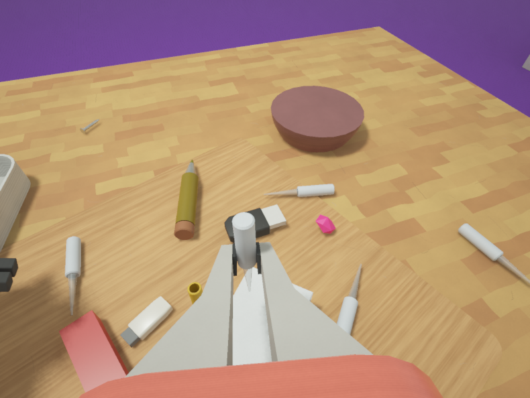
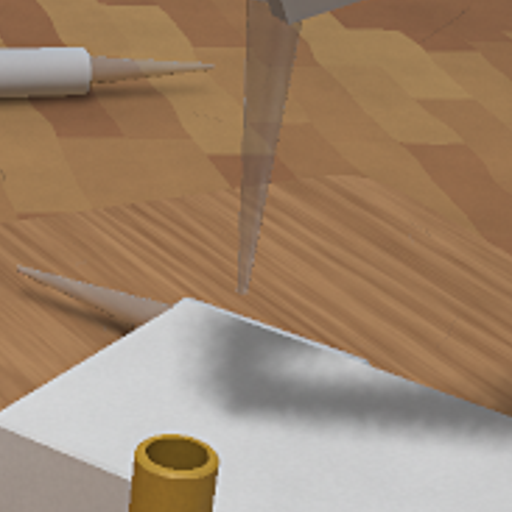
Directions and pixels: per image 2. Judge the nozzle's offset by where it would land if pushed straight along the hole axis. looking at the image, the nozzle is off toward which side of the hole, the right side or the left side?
the right side

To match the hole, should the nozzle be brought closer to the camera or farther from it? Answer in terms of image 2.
Closer
